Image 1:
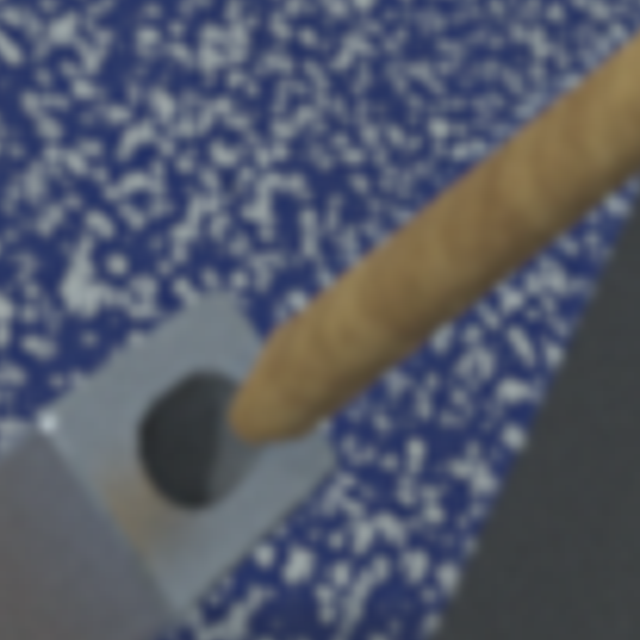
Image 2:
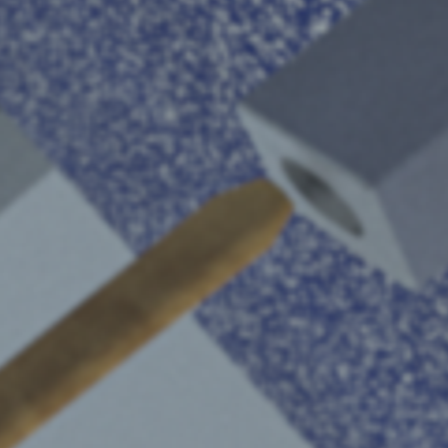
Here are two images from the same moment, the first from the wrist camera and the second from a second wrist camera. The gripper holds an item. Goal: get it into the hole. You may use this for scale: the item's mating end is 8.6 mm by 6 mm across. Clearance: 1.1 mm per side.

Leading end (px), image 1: [257, 410]
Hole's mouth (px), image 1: [202, 437]
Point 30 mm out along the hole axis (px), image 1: [488, 192]
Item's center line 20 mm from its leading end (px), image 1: [443, 261]
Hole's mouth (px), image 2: [320, 196]
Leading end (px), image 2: [276, 193]
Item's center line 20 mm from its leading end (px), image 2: [107, 327]
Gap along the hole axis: 2 mm
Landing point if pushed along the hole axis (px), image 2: [297, 176]
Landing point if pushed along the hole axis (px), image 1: [236, 428]
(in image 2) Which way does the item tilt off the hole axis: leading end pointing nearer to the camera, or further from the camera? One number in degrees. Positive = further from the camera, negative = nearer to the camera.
2
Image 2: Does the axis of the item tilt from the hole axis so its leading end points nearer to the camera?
No
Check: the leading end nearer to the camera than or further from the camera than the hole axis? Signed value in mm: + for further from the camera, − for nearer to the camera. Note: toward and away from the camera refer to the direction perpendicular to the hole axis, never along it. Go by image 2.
1
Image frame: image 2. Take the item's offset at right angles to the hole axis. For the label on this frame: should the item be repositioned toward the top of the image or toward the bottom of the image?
Bottom
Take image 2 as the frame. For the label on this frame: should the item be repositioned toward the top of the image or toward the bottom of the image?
Bottom
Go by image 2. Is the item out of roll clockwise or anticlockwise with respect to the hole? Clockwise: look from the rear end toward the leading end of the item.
Anticlockwise
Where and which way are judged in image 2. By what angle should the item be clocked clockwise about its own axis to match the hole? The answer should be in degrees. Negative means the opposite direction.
23
